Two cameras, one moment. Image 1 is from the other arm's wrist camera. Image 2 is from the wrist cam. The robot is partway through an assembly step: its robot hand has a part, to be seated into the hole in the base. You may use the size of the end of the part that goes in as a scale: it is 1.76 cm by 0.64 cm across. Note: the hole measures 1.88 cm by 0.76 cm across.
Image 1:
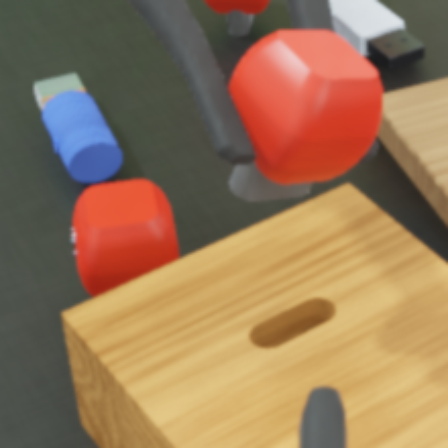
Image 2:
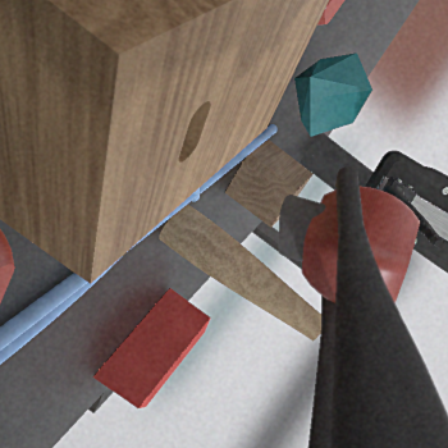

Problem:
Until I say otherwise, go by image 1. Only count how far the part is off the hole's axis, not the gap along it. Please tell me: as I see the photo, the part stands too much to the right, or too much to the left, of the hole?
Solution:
Too much to the left

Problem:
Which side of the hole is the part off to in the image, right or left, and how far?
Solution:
Left, 3.3 mm

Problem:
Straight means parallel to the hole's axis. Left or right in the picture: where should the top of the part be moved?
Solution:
Left

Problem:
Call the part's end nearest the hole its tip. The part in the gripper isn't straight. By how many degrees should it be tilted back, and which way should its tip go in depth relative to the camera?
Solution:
5°, tip away from the camera

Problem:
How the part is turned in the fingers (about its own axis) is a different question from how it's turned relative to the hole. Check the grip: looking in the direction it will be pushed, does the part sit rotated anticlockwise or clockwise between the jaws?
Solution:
It sits rotated anticlockwise between the jaws.

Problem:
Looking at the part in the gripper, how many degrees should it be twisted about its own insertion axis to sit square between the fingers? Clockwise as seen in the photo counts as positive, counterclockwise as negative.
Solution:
5°

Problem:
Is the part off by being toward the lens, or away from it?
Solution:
Away from the lens, 4.5 mm.

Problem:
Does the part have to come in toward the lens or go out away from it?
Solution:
in
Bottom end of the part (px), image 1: (268, 189)
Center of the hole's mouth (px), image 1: (293, 322)
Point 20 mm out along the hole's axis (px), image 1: (289, 242)
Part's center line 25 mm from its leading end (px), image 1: (318, 73)
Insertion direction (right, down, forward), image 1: [0.00, 0.78, 0.62]
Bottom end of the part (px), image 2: (283, 225)
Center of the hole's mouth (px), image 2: (194, 133)
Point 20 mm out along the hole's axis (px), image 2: (264, 186)
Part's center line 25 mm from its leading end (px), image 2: (389, 256)
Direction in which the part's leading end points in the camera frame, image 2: [-0.95, -0.29, 0.11]
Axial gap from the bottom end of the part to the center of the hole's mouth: 29.2 mm
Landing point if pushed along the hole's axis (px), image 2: (178, 145)
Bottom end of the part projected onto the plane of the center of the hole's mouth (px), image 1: (275, 307)

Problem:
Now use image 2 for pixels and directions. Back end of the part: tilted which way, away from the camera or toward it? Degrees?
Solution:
Toward the camera, 11°

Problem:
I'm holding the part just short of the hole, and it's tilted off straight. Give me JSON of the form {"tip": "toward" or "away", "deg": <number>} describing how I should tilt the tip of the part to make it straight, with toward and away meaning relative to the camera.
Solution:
{"tip": "toward", "deg": 11}

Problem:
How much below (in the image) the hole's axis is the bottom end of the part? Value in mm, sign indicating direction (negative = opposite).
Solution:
+4.4
